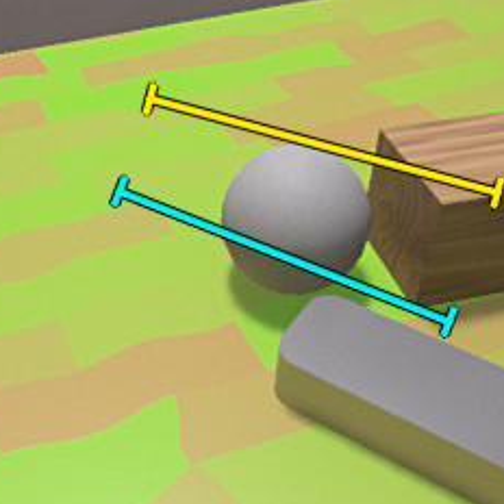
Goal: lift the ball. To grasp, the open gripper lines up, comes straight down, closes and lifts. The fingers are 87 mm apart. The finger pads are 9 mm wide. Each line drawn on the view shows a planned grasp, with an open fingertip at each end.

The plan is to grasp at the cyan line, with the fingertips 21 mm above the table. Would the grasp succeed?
No.
